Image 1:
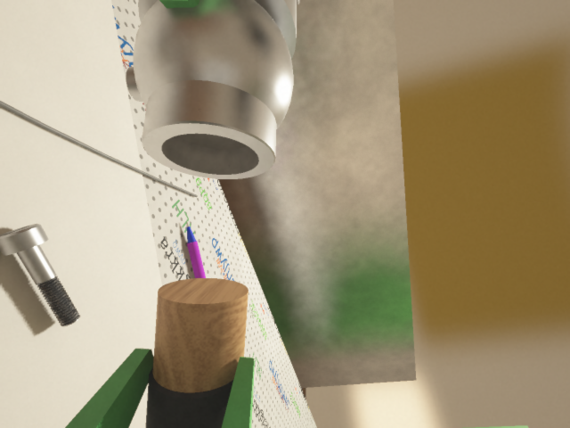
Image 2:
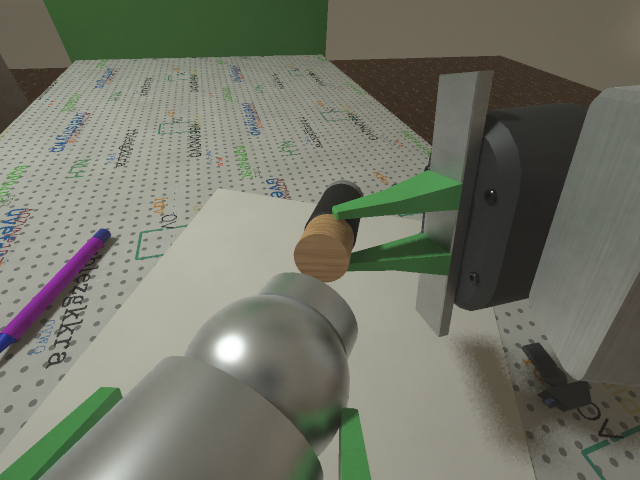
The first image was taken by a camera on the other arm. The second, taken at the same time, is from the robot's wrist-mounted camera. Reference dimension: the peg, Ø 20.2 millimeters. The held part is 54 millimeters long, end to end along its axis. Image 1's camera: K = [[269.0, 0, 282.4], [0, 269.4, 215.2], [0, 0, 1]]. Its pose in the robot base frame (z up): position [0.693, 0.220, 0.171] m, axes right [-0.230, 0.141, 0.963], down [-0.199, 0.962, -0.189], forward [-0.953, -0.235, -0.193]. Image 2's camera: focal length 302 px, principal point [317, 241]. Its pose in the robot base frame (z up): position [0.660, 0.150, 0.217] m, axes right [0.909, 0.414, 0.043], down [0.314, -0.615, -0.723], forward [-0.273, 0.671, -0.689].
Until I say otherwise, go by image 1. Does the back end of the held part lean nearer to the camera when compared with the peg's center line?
No
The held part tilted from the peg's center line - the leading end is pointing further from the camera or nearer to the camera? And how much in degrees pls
Nearer, 14°
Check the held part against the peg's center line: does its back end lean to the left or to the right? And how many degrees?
Right, 1°
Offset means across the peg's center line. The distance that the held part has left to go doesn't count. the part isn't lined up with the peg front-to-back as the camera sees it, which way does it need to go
back, away from the camera
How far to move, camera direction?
2.3 mm away from the camera.
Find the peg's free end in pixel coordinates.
[205, 289]
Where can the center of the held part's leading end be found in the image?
[212, 157]
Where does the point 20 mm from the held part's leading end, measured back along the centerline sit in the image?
[218, 80]
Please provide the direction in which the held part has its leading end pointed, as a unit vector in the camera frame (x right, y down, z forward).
[-0.02, 0.98, -0.22]
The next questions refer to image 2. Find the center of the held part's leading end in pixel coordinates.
[307, 315]
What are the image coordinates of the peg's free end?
[321, 259]
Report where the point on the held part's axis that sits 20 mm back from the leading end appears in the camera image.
[266, 377]
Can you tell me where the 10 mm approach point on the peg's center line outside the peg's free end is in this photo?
[315, 274]
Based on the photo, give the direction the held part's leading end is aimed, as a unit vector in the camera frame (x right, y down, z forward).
[0.42, -0.49, 0.77]
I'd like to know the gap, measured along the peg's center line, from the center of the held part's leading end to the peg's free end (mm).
30.3 mm
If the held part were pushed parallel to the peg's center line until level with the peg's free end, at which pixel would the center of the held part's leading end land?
[327, 258]
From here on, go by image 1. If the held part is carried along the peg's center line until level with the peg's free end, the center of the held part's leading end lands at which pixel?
[203, 292]
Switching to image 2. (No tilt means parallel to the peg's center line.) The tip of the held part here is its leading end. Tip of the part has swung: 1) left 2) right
2
